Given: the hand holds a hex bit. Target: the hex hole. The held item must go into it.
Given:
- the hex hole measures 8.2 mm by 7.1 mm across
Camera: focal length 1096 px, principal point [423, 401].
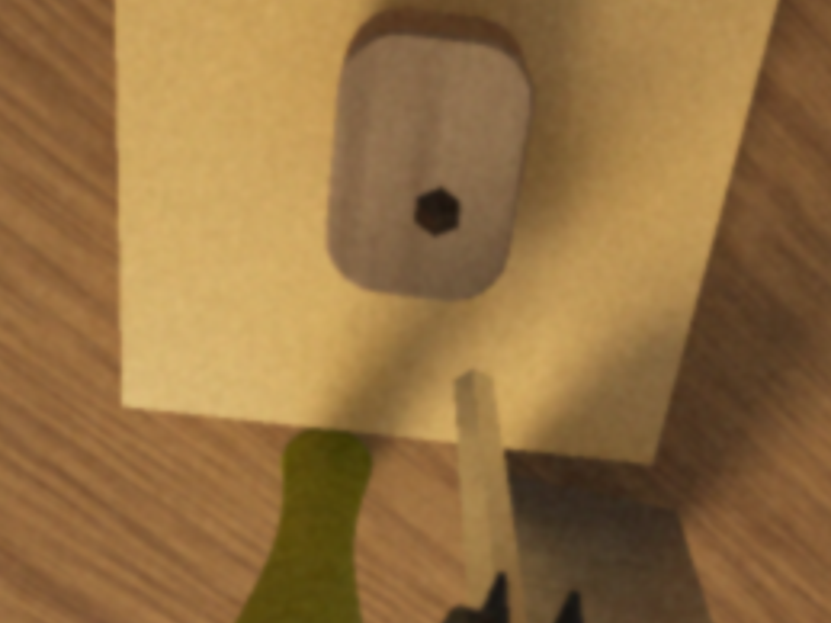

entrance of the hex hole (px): [437, 212]
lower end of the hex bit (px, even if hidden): [473, 387]
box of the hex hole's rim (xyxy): [413, 187, 462, 236]
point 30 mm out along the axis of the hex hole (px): [438, 293]
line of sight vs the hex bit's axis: 27°
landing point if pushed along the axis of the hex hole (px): [473, 386]

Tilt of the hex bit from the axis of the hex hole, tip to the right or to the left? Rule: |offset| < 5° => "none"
none

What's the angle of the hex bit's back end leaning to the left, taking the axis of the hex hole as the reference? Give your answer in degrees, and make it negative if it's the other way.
-1

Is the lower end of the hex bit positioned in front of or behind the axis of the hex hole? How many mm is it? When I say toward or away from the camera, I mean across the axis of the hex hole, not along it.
behind, 31 mm

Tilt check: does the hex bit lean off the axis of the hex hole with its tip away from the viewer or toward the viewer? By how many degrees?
away, 2°

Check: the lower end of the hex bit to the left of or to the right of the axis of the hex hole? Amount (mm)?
right, 5 mm
